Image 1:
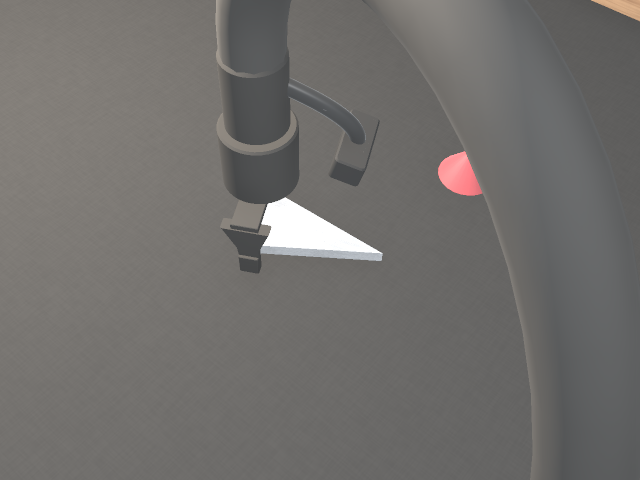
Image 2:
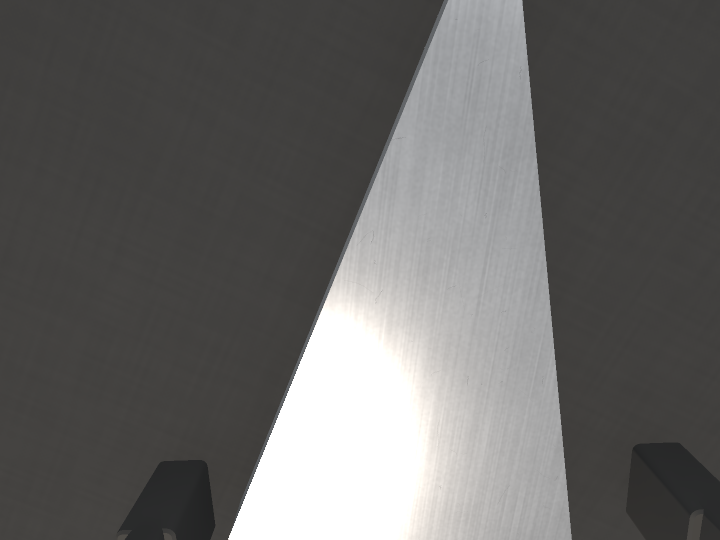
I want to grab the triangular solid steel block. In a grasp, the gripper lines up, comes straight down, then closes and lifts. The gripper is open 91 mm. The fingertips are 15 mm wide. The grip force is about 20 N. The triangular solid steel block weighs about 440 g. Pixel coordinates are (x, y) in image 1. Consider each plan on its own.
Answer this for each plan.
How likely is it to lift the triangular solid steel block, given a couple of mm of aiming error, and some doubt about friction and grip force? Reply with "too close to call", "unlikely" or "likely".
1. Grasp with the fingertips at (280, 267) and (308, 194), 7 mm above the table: likely
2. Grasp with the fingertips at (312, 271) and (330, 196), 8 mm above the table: likely
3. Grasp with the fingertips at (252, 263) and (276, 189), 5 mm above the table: too close to call
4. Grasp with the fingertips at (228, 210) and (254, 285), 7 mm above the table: unlikely
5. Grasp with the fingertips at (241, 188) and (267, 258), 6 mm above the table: unlikely
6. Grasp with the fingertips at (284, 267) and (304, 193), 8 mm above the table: likely
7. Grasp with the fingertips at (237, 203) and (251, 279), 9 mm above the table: unlikely
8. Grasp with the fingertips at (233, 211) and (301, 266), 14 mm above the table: unlikely
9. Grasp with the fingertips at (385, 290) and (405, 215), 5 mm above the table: unlikely
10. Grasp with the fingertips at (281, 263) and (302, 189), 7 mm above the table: likely
